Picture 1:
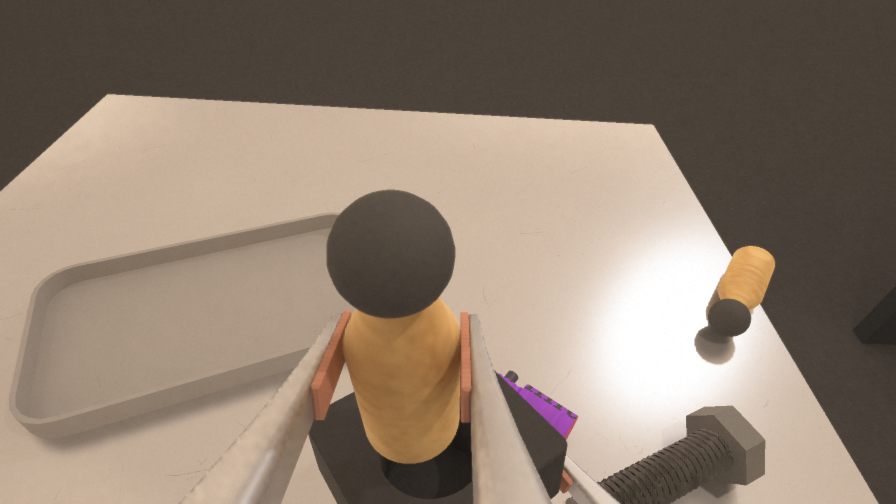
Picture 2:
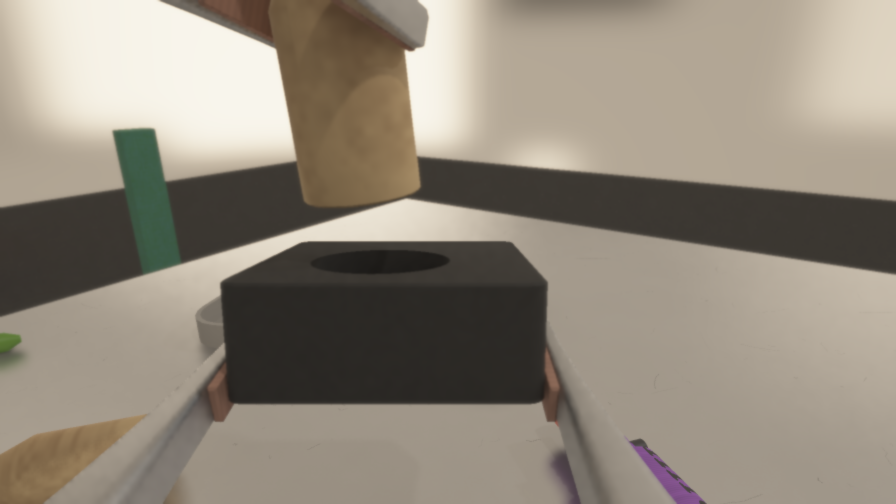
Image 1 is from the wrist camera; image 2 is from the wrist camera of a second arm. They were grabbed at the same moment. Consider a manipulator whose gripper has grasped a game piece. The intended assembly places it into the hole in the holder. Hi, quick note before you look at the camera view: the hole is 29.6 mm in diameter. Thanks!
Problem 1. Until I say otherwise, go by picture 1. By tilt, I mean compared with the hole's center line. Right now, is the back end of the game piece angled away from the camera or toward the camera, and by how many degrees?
Toward the camera, 11 degrees
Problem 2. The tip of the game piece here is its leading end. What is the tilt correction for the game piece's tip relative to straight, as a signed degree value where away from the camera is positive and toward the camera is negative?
-11°
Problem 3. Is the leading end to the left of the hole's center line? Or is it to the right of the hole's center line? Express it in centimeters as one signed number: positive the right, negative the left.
-0.45
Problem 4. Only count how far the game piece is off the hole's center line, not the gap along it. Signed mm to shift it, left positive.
-4.5 mm
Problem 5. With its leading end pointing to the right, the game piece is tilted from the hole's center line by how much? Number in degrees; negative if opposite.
0
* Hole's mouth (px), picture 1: (431, 447)
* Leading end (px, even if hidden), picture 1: (411, 416)
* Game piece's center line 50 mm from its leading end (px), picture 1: (396, 295)
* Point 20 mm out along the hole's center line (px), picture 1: (428, 400)
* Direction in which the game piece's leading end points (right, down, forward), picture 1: [0.01, 0.70, 0.72]
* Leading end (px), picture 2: (363, 193)
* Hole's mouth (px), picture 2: (381, 260)
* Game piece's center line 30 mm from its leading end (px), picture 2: (340, 43)
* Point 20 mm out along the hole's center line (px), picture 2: (379, 166)
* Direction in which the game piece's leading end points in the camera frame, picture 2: [0.09, 0.94, 0.32]
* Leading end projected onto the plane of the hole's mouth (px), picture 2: (365, 258)
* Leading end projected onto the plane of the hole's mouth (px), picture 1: (415, 448)
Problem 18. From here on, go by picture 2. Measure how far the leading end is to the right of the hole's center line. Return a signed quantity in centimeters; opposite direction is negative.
-0.35
